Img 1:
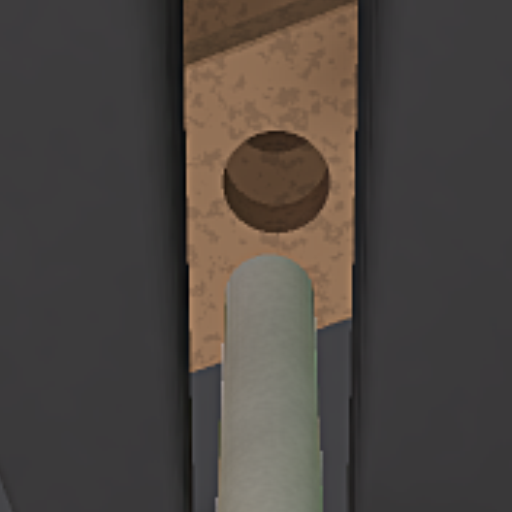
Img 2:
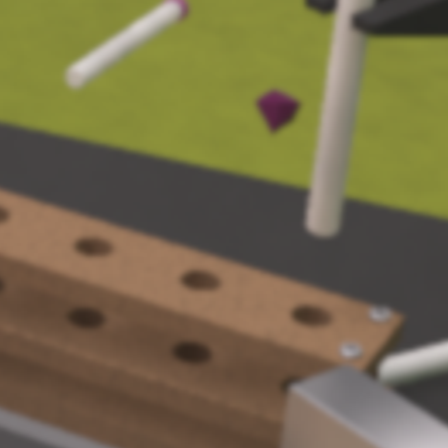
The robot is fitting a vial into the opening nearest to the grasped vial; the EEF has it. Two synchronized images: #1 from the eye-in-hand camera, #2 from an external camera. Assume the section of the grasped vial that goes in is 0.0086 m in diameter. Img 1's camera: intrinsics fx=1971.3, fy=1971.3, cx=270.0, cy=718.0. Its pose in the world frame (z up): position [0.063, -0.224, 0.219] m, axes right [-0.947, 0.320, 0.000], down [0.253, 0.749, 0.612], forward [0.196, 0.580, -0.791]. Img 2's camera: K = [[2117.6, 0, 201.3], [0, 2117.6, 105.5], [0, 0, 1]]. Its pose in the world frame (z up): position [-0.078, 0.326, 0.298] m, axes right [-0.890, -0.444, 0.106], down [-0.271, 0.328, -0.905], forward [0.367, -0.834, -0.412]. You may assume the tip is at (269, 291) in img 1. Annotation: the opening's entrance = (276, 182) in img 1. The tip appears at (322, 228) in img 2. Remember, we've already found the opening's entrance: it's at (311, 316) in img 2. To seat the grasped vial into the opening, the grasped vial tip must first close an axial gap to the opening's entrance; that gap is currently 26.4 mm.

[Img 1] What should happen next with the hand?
It's lined up and straight, so push it straight in.
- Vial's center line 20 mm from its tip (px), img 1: (269, 389)
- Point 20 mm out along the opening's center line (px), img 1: (276, 262)
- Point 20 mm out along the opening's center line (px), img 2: (321, 250)
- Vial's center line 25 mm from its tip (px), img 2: (334, 143)
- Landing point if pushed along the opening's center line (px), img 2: (309, 315)
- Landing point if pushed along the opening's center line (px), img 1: (269, 184)
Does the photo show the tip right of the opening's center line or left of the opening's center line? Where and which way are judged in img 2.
Left
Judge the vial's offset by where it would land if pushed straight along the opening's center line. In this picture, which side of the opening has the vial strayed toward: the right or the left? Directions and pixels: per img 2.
It has strayed toward the left.
